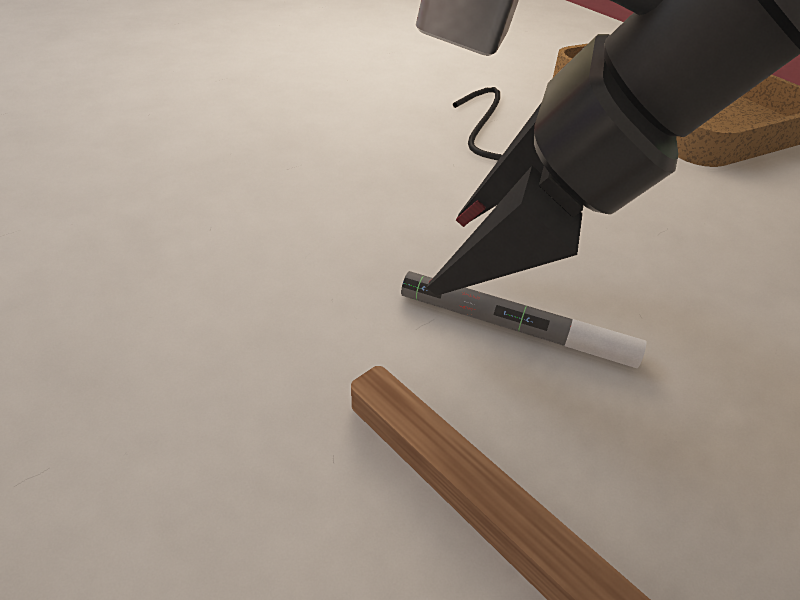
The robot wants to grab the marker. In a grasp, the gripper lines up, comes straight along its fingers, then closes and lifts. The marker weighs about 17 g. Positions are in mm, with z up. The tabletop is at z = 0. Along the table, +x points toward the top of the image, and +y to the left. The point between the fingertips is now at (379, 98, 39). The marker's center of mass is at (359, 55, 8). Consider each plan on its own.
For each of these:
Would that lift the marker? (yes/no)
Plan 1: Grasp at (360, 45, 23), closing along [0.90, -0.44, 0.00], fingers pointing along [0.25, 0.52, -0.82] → no
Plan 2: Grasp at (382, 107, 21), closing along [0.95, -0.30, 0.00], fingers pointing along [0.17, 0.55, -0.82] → no
